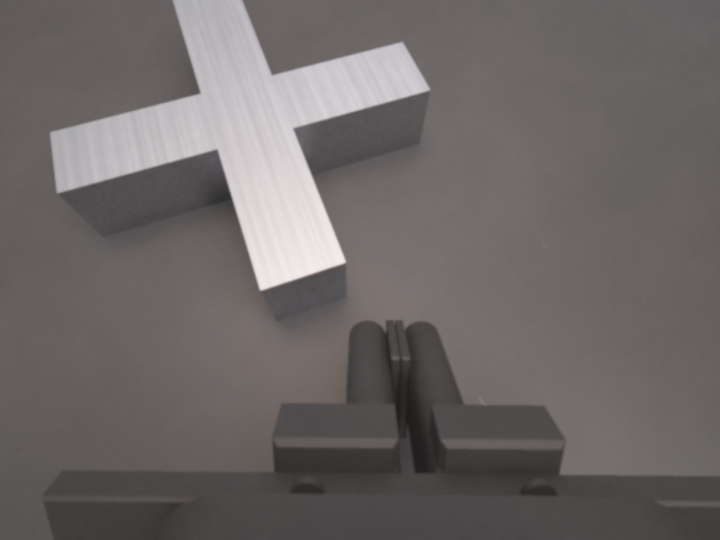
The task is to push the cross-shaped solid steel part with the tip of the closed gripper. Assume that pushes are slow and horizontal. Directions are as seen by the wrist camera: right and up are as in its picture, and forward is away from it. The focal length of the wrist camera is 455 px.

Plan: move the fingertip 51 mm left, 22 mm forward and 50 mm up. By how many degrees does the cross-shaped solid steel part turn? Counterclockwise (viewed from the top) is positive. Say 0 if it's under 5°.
-21
